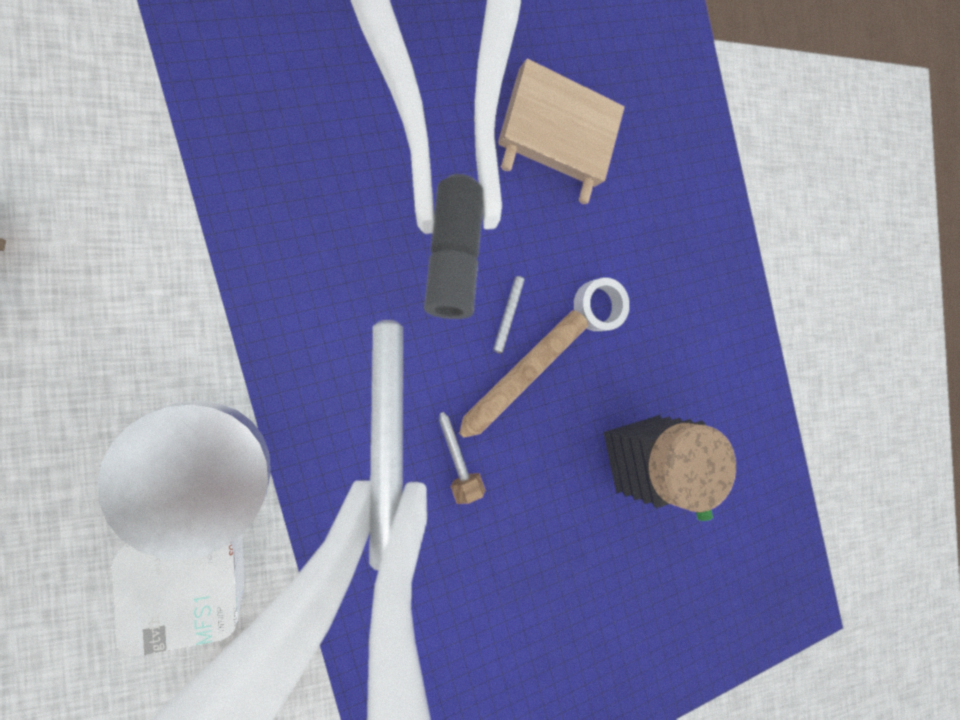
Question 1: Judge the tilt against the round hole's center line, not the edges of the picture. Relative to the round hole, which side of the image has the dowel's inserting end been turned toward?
Left
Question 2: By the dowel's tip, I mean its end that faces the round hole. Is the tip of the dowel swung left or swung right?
It's swung left.
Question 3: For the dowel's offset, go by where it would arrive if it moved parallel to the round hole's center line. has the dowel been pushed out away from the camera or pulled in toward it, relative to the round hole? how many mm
pulled in toward the camera, 3.6 mm
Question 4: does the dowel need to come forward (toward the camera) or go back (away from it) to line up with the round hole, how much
back, 3.6 mm
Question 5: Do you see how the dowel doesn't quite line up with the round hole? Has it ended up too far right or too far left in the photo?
It's ended up too far left.
